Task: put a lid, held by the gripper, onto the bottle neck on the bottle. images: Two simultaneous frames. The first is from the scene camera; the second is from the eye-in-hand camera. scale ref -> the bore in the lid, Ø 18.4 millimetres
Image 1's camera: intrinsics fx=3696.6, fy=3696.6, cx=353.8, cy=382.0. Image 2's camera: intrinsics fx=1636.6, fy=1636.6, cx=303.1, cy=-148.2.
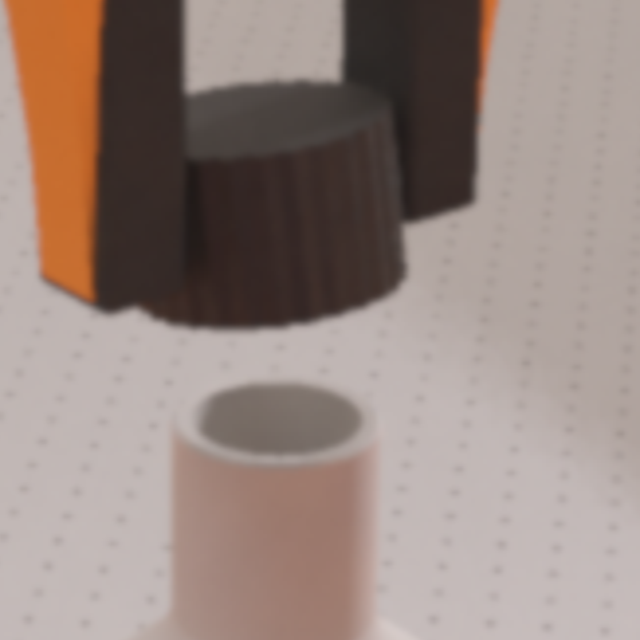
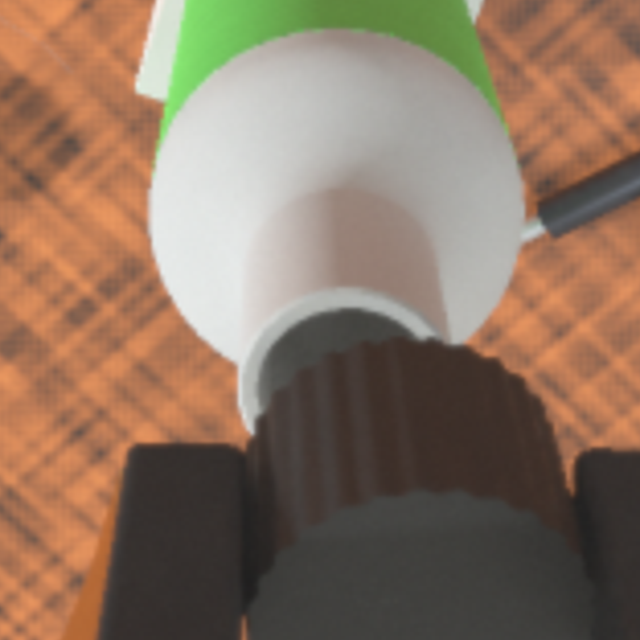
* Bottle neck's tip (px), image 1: x=277, y=418
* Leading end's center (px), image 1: x=271, y=286
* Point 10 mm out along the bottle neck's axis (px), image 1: x=278, y=308
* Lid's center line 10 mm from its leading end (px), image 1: x=258, y=167
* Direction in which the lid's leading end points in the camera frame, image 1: [0.10, 0.94, 0.34]
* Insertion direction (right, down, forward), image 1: [-0.02, 0.91, 0.42]
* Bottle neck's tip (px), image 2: x=347, y=390
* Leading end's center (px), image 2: x=400, y=463
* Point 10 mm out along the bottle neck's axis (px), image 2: x=352, y=465
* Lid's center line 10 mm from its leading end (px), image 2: x=415, y=574
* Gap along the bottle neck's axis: 13.9 mm
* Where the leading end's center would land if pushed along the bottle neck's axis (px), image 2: x=388, y=357
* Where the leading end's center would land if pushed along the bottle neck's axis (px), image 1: x=269, y=440
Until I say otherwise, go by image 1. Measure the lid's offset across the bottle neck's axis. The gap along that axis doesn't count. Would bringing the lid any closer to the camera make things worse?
Yes
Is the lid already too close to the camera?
Yes
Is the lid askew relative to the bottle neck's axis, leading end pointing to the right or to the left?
Right
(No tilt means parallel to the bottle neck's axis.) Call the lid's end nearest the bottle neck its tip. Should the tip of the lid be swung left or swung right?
It should be swung left.
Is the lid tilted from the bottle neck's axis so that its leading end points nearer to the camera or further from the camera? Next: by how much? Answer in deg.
5° nearer
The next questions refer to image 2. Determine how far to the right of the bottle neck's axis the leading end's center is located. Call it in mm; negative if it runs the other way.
3.5
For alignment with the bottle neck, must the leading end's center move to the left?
Yes
